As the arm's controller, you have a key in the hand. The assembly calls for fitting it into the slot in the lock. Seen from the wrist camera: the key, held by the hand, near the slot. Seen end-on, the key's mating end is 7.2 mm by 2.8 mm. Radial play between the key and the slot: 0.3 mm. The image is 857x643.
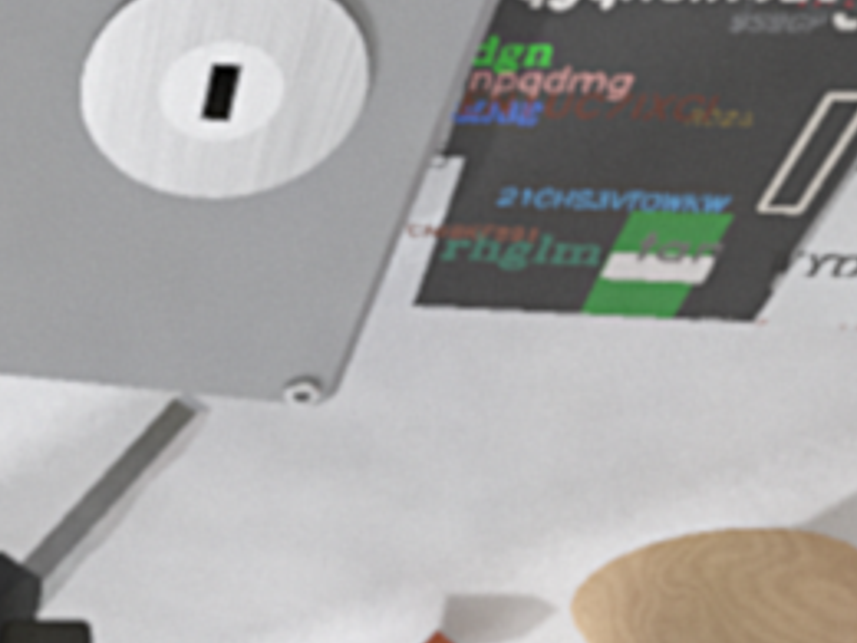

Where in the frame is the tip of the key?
(197, 407)
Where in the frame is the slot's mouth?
(220, 92)
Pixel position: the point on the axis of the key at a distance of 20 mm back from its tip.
(71, 544)
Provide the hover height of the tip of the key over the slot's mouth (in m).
0.0429
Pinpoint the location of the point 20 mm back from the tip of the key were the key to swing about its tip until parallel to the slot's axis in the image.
(184, 583)
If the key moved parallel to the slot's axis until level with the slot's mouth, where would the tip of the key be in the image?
(219, 97)
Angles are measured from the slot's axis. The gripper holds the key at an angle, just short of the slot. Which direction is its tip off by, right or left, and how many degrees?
Right, 31.2 degrees
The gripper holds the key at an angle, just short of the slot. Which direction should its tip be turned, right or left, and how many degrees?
Left, 31.2 degrees
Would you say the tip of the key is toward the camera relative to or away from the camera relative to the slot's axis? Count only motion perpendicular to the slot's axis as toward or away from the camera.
away
